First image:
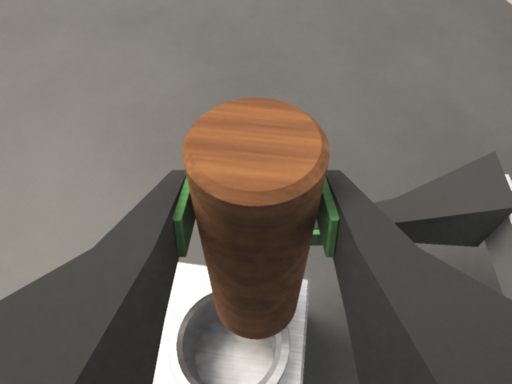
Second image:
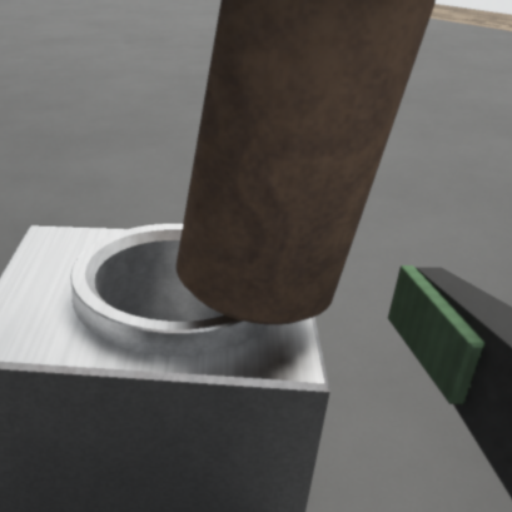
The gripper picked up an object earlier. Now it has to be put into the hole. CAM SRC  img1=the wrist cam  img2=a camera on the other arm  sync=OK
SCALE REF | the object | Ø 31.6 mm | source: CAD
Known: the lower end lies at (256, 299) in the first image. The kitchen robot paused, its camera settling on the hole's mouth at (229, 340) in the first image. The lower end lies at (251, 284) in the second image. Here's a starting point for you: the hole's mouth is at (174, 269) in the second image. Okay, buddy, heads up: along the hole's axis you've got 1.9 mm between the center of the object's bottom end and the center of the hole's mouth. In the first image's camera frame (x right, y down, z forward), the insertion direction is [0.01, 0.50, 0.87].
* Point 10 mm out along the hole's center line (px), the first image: (227, 336)
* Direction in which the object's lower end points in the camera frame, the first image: [0.00, 0.61, 0.79]
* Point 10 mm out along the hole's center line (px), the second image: (175, 228)
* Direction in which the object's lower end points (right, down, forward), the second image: [-0.10, 0.83, 0.55]
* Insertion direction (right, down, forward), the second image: [0.03, 0.84, 0.55]
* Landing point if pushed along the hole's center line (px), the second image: (250, 292)
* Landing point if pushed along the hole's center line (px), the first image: (256, 300)
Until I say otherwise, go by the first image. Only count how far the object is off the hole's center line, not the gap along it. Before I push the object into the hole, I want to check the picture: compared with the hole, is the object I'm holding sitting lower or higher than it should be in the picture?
higher
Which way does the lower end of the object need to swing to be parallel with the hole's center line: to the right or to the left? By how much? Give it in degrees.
0 deg
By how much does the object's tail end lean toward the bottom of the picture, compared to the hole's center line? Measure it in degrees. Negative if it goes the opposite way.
-7
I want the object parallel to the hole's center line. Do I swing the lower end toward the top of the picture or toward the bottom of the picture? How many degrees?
Up, 7 deg
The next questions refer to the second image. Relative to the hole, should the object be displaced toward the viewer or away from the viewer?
Away from the viewer
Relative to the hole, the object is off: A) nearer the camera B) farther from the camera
A
